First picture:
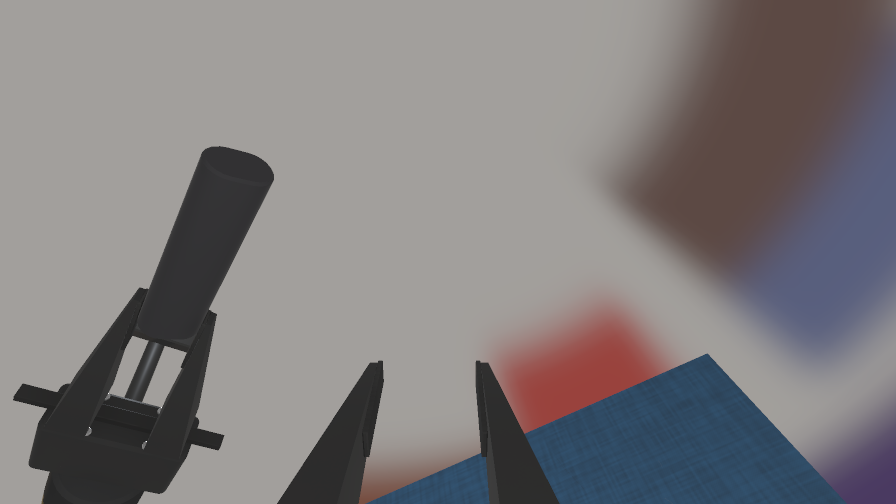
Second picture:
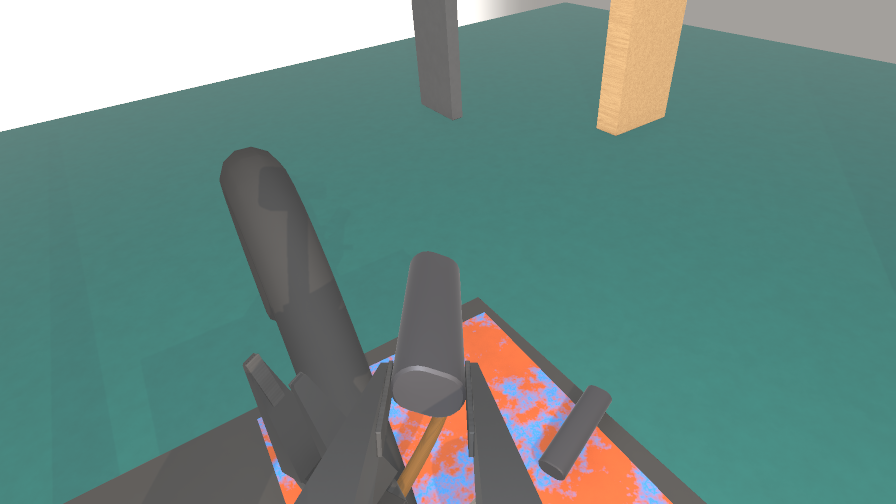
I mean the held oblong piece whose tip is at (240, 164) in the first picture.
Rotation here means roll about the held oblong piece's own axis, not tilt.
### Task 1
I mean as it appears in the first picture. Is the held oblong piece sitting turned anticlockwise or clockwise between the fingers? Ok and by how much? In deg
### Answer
anticlockwise, 20.9°
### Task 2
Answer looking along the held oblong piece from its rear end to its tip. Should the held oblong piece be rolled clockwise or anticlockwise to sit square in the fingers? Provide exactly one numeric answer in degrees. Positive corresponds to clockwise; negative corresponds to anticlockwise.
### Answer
-20.9
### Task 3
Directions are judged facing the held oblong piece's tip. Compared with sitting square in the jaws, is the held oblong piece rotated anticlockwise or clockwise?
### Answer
anticlockwise
